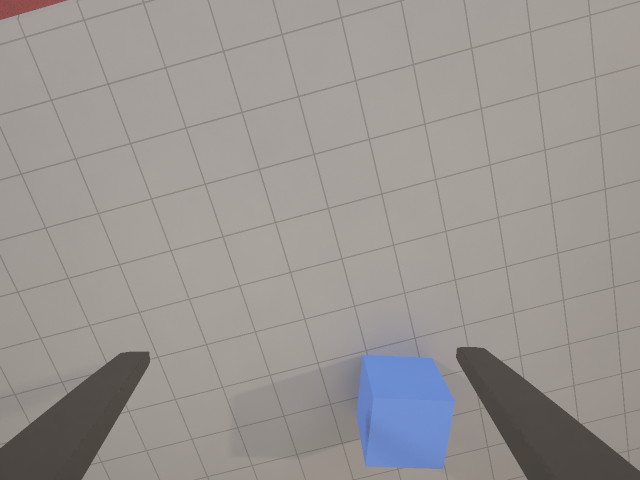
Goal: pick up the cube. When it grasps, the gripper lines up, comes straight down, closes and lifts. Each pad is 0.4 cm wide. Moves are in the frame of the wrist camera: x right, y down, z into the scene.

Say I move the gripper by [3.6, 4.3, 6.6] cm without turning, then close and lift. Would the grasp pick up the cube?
Yes.

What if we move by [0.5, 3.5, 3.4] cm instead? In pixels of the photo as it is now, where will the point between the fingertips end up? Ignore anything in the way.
[322, 430]

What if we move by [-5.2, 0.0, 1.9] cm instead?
[144, 338]

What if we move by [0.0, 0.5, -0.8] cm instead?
[303, 381]

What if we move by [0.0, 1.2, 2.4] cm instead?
[307, 371]

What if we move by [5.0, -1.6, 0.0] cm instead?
[487, 298]

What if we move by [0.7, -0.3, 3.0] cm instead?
[329, 323]

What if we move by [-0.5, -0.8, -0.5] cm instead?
[284, 328]

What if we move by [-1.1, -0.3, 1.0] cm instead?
[270, 334]
